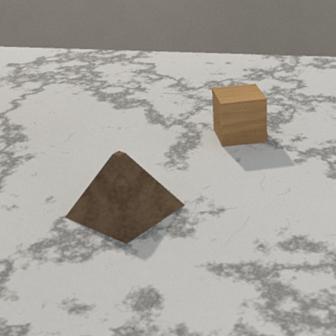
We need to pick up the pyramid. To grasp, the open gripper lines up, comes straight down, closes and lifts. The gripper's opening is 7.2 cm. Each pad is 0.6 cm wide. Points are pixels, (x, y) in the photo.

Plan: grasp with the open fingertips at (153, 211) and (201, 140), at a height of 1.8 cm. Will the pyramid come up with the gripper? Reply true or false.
false
